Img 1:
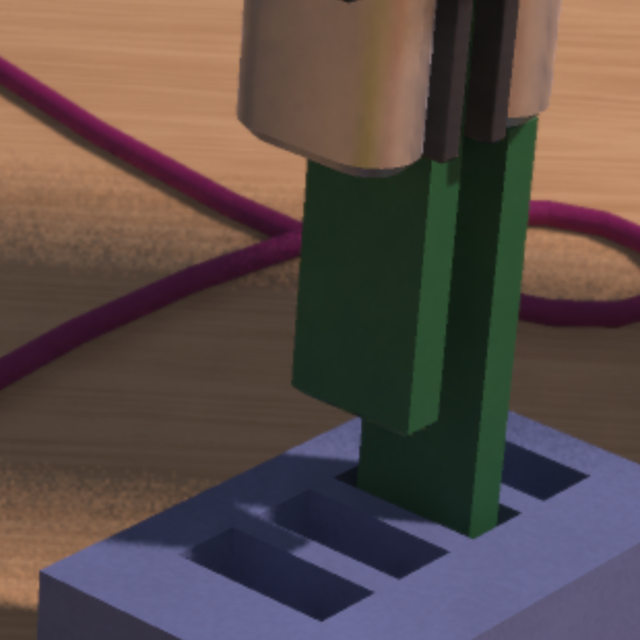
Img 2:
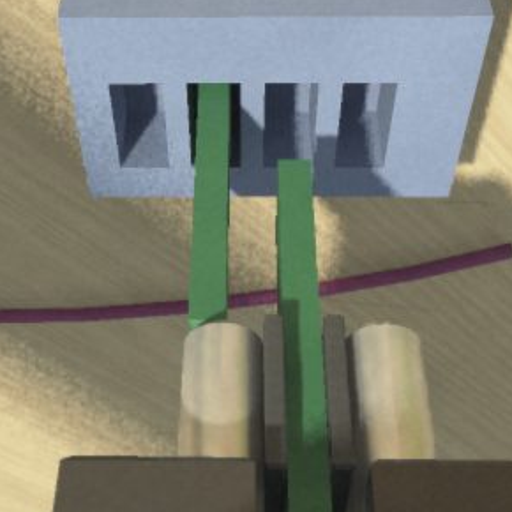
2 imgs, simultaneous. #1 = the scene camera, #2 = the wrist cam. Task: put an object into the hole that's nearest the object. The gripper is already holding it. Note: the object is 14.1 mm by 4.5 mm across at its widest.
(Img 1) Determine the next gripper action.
It's lined up and straight, so push it straight in.
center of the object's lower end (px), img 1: (363, 411)
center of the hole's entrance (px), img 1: (353, 533)
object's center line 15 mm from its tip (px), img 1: (375, 265)
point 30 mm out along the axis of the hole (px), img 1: (376, 247)
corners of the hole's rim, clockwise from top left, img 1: (256, 515), (309, 489), (450, 551), (399, 579)
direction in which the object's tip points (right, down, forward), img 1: [-0.09, 0.87, 0.48]
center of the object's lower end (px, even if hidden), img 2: (292, 189)
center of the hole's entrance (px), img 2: (289, 127)
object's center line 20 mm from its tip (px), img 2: (296, 300)
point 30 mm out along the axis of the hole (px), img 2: (296, 281)
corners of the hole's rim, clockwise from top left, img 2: (264, 83), (319, 82), (312, 167), (262, 167)
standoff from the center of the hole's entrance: 0.0131 m
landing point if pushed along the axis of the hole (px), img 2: (289, 127)
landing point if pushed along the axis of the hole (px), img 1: (353, 533)
